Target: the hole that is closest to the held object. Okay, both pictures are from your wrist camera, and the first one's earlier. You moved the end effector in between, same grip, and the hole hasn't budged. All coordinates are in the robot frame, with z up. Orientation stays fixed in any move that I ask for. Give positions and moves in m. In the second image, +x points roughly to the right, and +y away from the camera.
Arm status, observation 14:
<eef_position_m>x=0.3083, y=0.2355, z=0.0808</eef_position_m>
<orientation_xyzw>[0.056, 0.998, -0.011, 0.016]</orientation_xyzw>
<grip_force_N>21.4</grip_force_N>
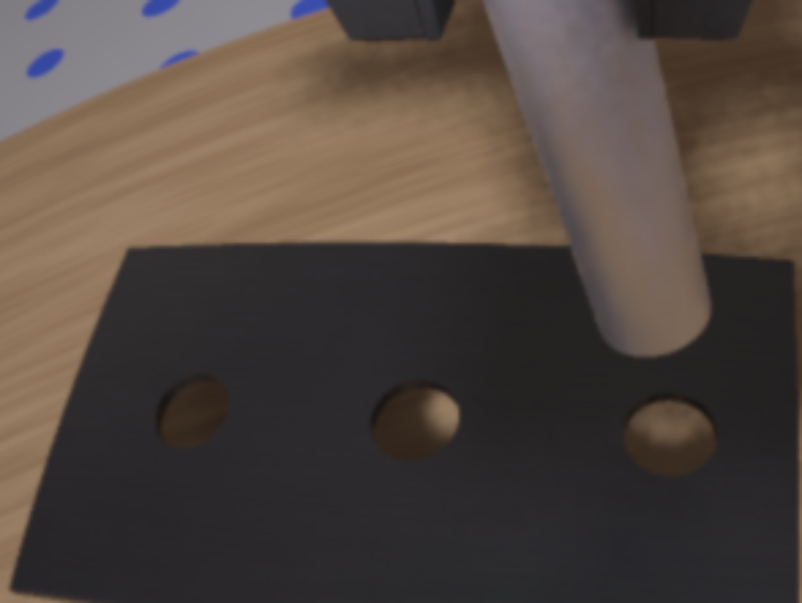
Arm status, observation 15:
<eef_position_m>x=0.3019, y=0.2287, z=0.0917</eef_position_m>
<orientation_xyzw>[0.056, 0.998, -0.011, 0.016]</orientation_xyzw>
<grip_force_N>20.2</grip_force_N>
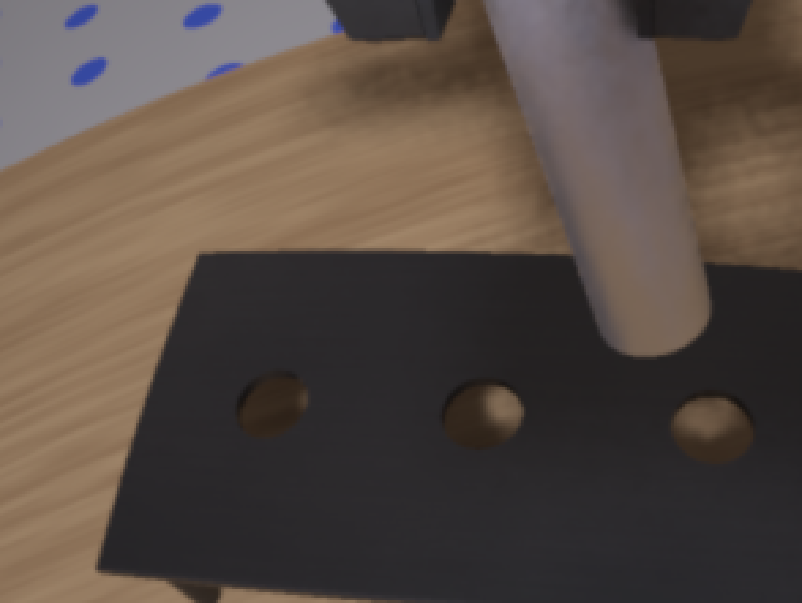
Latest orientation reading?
[0.056, 0.998, -0.011, 0.016]

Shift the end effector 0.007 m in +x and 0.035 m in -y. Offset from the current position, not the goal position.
x=0.0070, y=-0.0350, z=0.0000

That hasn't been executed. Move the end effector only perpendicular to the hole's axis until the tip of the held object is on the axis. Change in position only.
x=0.0086, y=0.0066, z=0.0000
